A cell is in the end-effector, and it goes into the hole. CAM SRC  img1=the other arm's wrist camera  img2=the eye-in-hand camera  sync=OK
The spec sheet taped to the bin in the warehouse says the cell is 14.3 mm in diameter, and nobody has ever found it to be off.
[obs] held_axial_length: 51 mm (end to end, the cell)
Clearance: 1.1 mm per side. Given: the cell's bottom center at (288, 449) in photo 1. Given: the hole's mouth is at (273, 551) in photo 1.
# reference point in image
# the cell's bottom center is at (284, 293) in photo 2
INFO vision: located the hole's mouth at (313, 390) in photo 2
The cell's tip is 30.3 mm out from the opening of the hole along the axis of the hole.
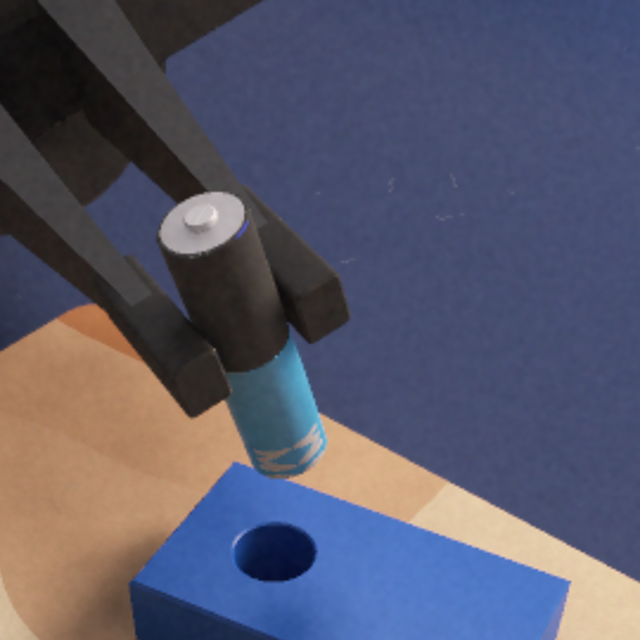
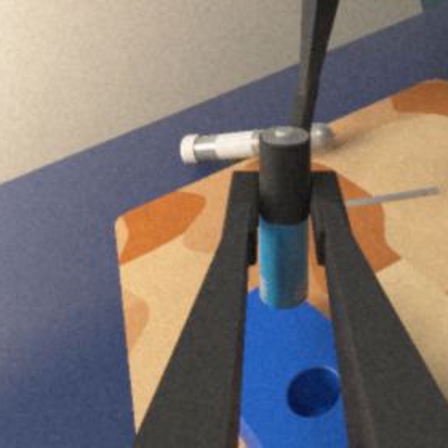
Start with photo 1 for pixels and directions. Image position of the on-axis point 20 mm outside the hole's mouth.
(273, 475)

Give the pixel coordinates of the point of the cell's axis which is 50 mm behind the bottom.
(202, 222)

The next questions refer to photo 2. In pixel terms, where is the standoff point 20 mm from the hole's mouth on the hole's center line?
(295, 336)

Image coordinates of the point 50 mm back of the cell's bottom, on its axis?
(285, 134)

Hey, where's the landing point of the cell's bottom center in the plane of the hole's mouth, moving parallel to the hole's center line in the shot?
(311, 373)

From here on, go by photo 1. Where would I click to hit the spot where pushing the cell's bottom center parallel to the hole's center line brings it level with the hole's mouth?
(288, 568)

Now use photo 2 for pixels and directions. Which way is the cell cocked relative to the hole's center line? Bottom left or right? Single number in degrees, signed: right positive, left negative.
-17

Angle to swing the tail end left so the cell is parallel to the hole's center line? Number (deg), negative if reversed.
17

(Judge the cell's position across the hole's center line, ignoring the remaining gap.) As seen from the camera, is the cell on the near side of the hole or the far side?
far

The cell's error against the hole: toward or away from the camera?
Away

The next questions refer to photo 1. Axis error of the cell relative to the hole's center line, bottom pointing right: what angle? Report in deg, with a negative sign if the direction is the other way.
15

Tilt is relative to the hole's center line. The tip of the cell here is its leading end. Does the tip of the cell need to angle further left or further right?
Further left
